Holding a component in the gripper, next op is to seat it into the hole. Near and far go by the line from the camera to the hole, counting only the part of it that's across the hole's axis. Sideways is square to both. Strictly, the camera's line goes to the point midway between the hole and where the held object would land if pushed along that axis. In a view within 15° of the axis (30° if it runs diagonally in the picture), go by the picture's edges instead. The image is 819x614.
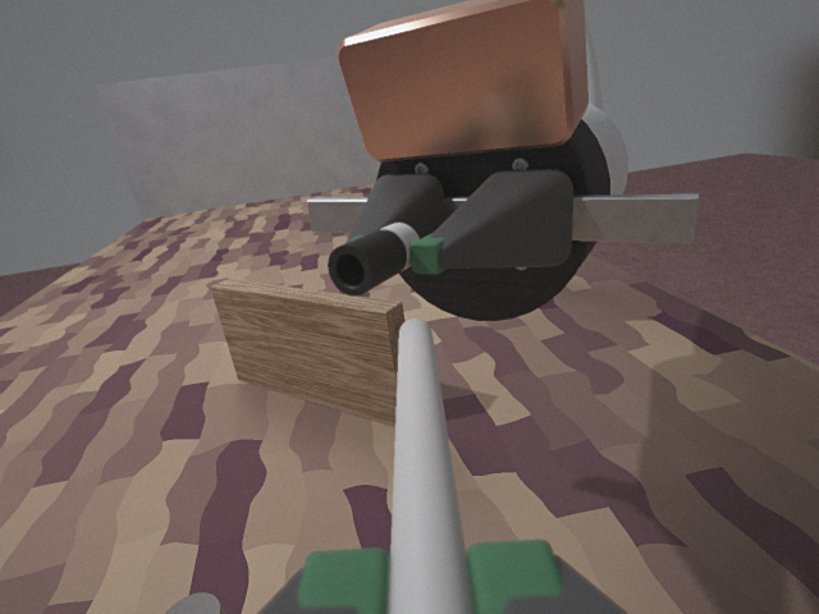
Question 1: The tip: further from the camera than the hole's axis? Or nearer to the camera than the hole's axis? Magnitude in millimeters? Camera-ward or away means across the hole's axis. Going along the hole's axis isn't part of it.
Nearer, 7 mm
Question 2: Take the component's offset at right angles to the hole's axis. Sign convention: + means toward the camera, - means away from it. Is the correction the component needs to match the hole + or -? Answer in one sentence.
The correction is -.
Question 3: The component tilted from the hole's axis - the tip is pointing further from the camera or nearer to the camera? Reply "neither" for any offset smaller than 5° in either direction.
Further
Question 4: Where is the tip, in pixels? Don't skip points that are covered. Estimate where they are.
[415, 334]
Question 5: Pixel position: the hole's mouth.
[349, 271]
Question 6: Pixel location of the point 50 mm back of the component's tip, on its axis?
[424, 492]
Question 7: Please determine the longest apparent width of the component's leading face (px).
33 px
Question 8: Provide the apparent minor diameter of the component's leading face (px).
31 px
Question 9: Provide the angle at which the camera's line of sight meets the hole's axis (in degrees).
40°
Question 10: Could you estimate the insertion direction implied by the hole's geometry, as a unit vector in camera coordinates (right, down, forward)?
[0.48, -0.35, 0.81]
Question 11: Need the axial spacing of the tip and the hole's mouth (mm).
2 mm
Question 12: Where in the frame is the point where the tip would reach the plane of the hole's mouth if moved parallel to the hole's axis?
[419, 330]
